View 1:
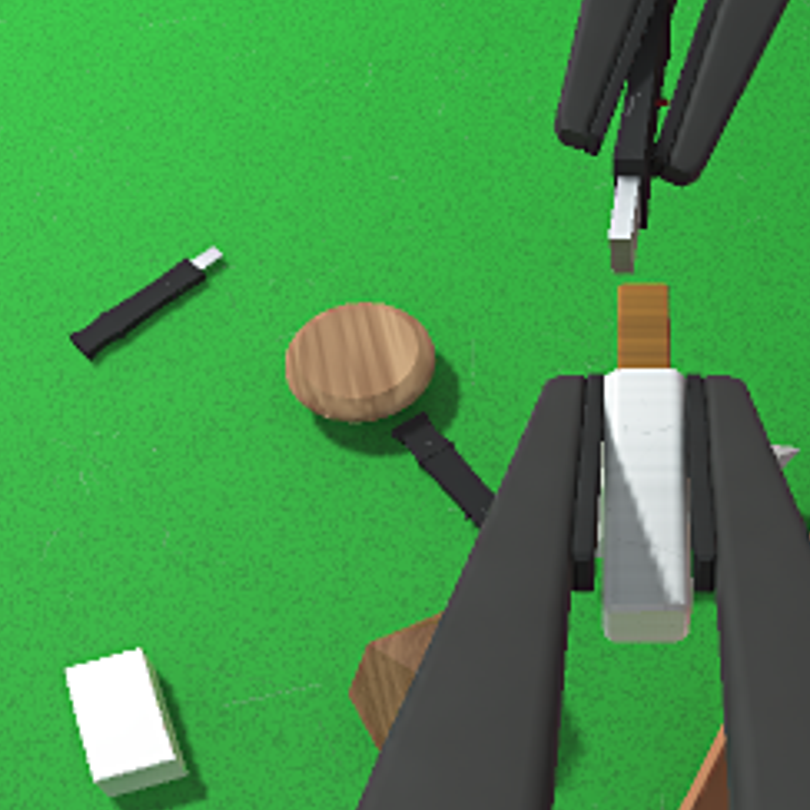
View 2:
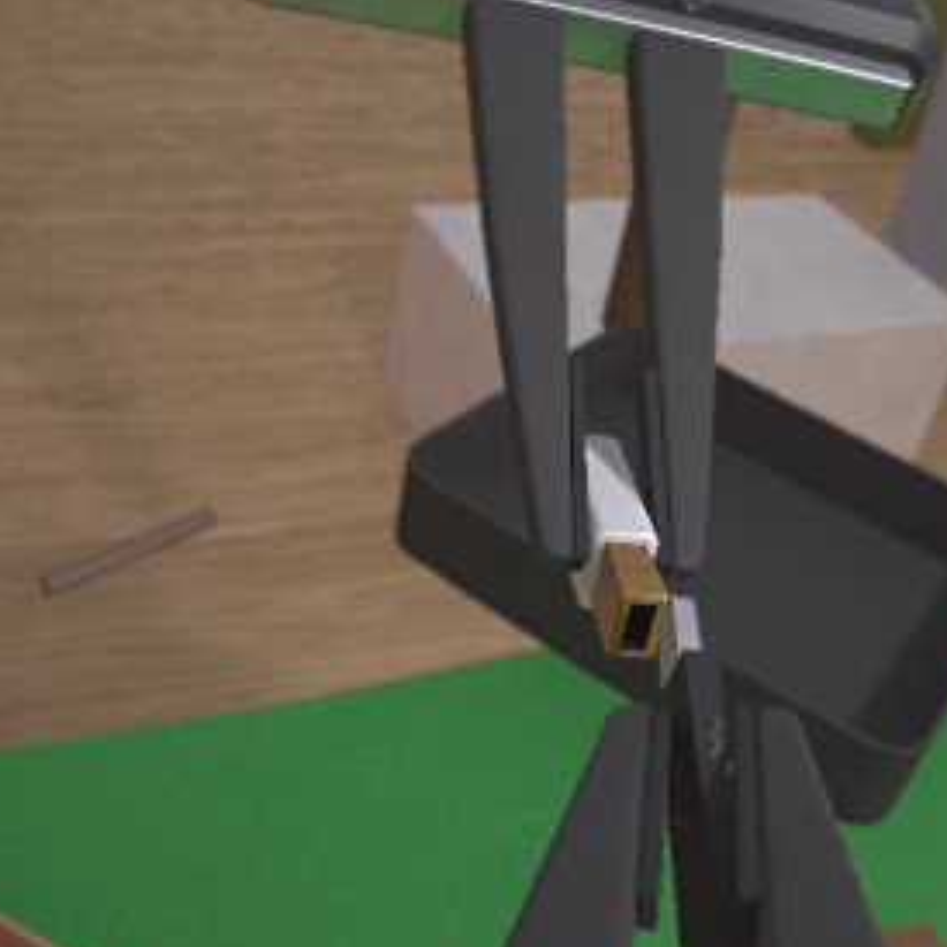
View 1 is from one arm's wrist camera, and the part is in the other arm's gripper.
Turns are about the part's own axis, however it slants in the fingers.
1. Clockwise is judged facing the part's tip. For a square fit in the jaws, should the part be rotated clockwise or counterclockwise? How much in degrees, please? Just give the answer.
Clockwise, 18°
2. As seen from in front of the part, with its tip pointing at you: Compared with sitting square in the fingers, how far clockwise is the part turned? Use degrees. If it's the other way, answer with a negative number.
-18
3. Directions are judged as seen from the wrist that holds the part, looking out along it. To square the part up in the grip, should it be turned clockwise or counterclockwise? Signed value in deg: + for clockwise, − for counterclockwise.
-18
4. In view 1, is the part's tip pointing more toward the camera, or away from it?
Toward
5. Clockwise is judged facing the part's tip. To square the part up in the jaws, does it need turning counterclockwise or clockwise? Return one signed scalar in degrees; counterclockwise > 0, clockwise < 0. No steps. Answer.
-18
